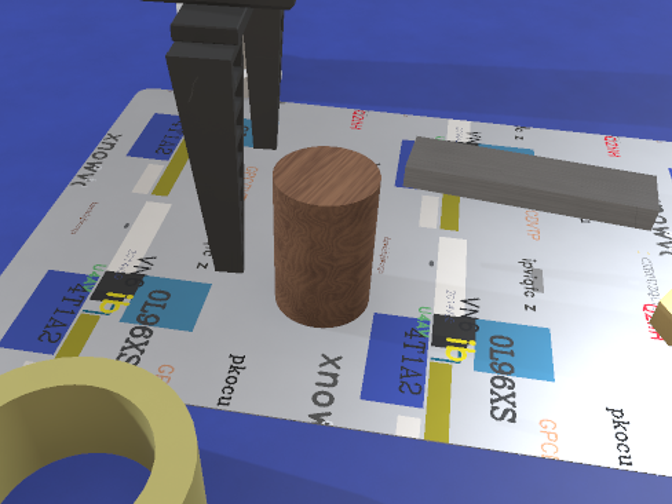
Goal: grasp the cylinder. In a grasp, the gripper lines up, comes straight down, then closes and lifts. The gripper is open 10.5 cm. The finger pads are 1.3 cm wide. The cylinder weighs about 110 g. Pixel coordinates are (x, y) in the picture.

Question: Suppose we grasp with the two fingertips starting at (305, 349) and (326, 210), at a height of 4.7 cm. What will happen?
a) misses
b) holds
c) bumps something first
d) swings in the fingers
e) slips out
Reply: c
